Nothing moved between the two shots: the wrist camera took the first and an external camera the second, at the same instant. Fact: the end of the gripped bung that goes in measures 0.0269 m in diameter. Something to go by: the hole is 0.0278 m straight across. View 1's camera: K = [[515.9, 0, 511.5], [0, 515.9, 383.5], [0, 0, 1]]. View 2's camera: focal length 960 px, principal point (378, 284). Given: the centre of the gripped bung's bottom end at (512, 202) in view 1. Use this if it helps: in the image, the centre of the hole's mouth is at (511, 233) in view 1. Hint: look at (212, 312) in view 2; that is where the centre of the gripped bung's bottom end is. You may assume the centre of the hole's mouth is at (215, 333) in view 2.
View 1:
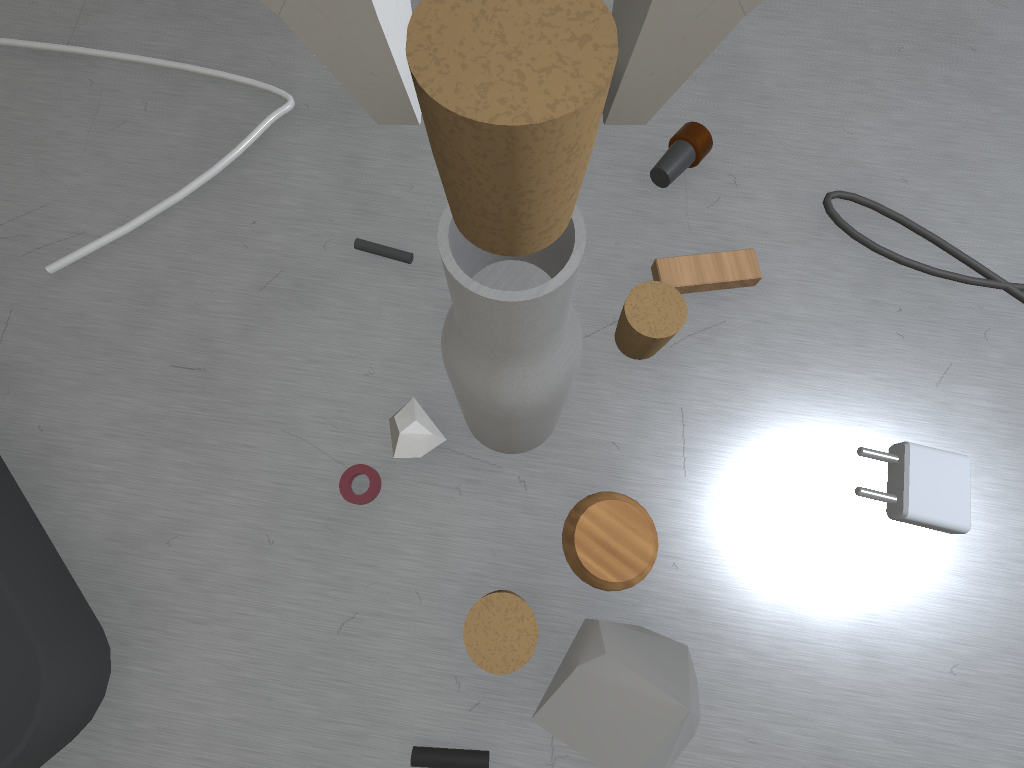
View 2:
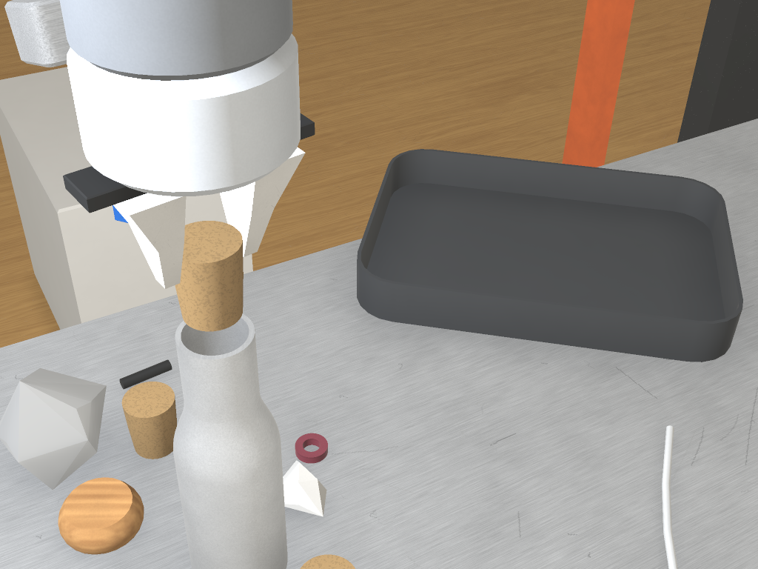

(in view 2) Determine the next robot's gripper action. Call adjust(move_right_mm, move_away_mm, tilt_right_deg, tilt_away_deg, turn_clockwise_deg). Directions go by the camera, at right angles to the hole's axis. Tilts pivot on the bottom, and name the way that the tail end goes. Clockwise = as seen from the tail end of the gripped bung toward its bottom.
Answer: adjust(0.1, 0.0, 0, 0, 0)

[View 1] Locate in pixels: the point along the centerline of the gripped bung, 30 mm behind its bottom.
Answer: (512, 69)

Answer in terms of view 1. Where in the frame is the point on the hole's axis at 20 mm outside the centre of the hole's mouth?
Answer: (511, 171)

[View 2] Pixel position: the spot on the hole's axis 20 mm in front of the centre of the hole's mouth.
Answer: (210, 294)

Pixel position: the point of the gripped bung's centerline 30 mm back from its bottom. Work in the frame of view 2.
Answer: (206, 251)

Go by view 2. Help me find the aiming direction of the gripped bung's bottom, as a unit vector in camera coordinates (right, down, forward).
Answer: [-0.02, 0.79, 0.61]

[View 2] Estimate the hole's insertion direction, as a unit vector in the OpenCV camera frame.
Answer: [-0.02, 0.79, 0.61]

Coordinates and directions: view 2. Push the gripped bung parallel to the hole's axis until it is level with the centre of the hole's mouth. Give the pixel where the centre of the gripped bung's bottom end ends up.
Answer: (215, 333)

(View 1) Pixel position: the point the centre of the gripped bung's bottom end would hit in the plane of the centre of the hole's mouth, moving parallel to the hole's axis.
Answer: (512, 233)

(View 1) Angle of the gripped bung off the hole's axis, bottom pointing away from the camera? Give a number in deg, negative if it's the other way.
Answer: 0
